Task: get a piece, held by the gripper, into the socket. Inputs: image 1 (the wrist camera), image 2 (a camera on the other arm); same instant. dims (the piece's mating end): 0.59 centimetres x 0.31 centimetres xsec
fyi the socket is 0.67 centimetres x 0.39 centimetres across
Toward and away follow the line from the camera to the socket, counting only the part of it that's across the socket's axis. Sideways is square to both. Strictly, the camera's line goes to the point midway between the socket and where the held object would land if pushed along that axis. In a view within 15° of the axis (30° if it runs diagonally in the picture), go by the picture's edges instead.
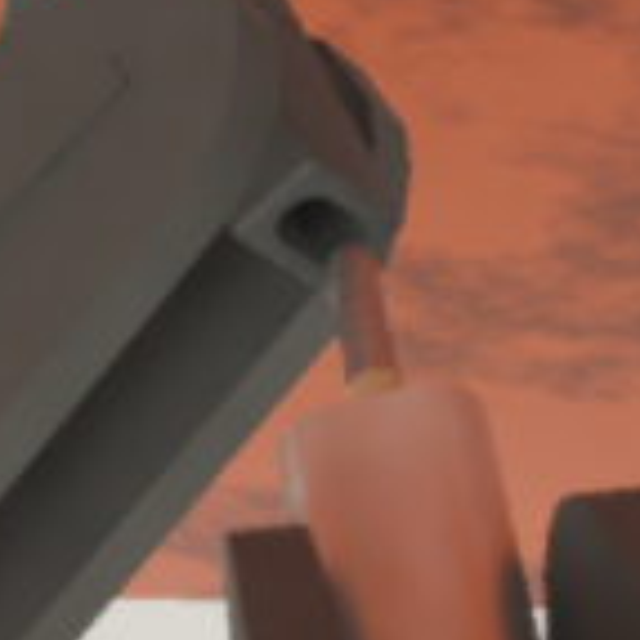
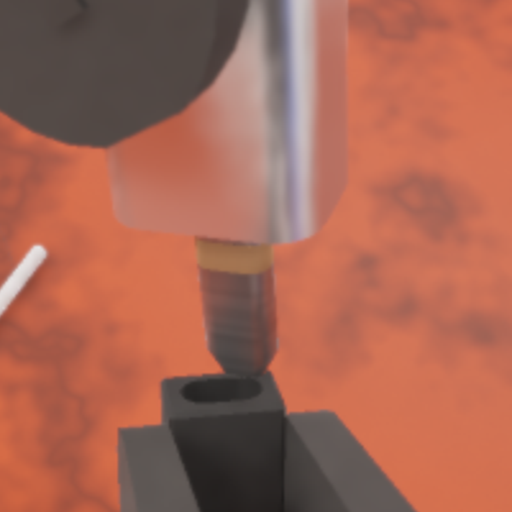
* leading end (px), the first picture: x=351, y=263
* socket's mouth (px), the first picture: x=321, y=231
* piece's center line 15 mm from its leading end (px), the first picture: x=391, y=466
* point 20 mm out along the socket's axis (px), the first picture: x=446, y=486
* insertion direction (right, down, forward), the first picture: [-0.28, -0.76, 0.59]
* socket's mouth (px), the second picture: x=221, y=389
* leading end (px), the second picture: x=244, y=368
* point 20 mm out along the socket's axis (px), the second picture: x=220, y=148
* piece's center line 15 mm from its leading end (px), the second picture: x=230, y=207
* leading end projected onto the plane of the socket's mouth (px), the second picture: x=243, y=387
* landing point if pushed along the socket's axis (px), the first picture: x=341, y=243
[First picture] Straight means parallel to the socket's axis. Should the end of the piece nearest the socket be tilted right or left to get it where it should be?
left
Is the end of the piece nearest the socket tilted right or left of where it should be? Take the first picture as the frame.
right
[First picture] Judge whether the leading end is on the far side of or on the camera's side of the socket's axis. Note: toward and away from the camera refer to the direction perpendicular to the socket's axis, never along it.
far side
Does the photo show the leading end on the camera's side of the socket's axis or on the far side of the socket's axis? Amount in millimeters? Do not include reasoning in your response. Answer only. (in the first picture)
1.7 mm to the far side
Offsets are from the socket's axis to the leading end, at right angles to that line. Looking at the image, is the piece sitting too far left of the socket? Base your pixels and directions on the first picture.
No
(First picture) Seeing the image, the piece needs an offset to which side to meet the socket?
The left
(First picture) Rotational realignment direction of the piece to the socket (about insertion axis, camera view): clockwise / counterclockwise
counterclockwise
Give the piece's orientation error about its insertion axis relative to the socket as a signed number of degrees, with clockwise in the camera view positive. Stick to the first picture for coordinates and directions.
30°
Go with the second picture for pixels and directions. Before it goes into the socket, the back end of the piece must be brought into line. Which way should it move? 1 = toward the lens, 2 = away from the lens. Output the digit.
2
